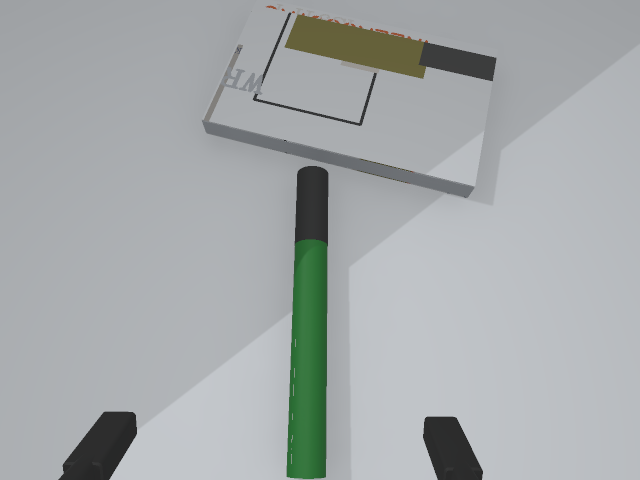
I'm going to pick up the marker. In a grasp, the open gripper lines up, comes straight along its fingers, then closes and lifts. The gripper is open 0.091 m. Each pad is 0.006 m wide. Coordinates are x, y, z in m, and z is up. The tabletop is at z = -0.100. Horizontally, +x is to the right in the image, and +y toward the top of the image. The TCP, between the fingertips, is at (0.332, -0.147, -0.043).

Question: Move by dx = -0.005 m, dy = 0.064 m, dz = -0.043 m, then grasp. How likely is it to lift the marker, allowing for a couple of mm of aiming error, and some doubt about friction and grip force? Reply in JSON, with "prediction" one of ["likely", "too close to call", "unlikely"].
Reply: {"prediction": "too close to call"}

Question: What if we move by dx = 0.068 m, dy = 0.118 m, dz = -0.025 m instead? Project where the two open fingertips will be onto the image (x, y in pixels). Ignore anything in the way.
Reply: (341, 152) and (534, 156)
